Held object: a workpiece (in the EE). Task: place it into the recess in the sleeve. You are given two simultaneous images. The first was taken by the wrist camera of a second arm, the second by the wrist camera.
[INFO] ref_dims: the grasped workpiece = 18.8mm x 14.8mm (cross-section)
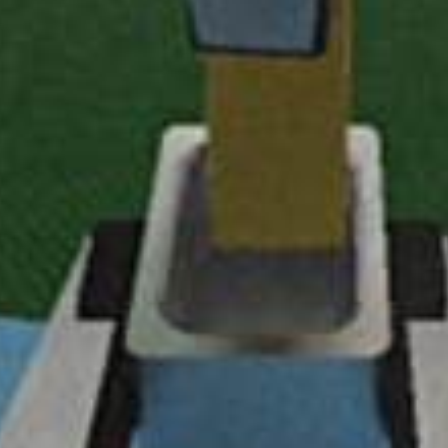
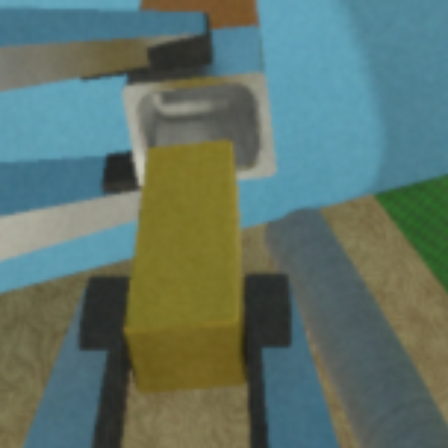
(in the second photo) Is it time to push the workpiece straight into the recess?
Yes. It's lined up and straight, so guide it straight in.

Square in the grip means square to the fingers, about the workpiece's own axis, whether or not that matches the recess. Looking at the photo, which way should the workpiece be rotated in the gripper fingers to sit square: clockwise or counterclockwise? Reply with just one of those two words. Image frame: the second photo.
clockwise

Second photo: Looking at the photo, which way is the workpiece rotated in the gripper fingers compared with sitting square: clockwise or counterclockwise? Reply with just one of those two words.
counterclockwise

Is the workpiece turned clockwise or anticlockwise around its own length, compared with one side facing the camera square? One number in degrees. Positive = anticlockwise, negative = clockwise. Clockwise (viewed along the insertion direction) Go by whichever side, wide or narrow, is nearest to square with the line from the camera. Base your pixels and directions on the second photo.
9
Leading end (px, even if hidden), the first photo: (282, 180)
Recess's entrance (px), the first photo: (265, 226)
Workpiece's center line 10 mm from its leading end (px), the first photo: (281, 115)
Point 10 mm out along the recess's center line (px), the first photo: (263, 165)
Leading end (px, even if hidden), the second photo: (193, 169)
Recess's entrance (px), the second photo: (200, 132)
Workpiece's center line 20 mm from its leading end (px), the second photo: (190, 239)
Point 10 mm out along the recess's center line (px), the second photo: (200, 161)
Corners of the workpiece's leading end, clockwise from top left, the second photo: (149, 147), (229, 140), (236, 190), (158, 197)
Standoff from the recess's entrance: 9.6 mm
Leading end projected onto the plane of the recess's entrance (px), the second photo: (194, 141)
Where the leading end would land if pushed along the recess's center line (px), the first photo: (283, 239)
